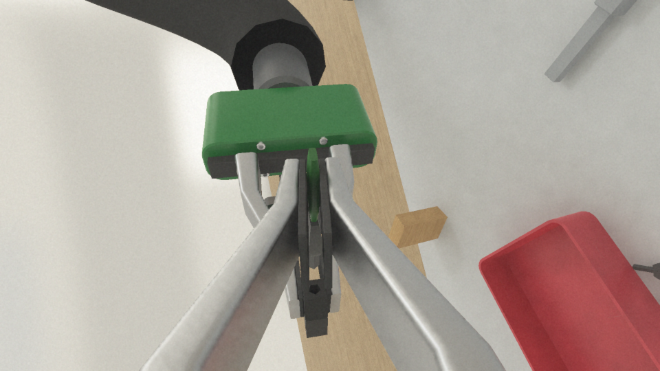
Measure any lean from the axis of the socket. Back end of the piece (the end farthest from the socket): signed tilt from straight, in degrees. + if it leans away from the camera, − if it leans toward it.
-8°
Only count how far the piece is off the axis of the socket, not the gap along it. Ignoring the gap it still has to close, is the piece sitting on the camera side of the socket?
No
